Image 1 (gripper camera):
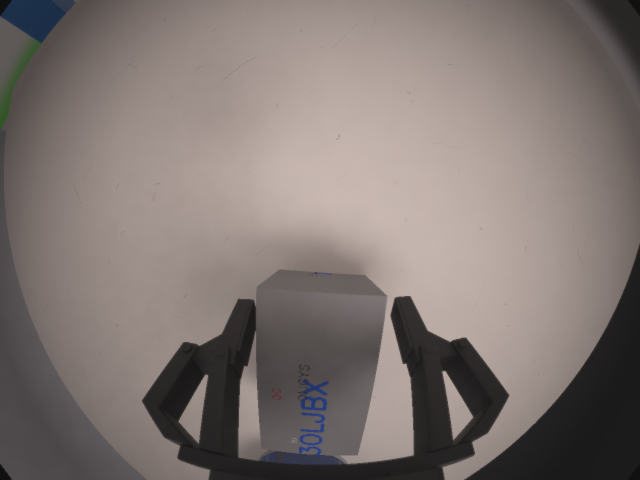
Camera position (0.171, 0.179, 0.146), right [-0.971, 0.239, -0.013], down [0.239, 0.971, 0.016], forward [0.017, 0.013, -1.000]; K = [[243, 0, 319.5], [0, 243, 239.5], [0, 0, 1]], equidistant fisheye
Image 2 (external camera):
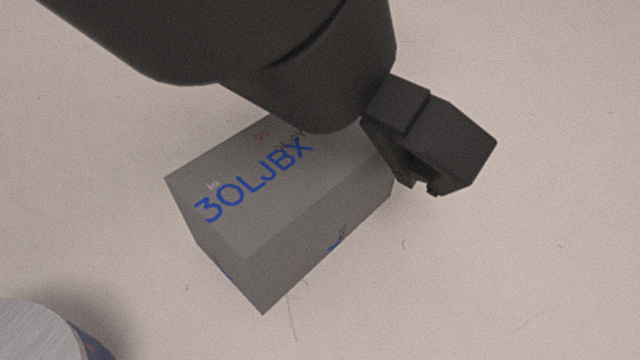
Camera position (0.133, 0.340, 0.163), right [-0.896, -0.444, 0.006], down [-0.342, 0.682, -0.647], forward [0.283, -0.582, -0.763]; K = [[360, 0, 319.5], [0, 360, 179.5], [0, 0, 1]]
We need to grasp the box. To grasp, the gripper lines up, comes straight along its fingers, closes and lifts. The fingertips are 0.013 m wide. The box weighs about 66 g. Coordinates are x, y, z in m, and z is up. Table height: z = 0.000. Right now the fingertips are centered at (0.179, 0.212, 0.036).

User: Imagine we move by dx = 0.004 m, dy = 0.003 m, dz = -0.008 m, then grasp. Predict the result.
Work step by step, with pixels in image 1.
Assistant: Open fingertips: (255, 311) and (382, 310)
Their height above the table: 0.028 m
Way in: clear.
The fingers overlap it by 0.032 m from their tips.
Width at the pads: 0.054 m
Once gripped, the pads press on it about 5° from head-on.
Weight: about 66 g
Center of mass: (316, 364)
The pads can hold that.
Answer: It's held firmly, and lifts cleanly.
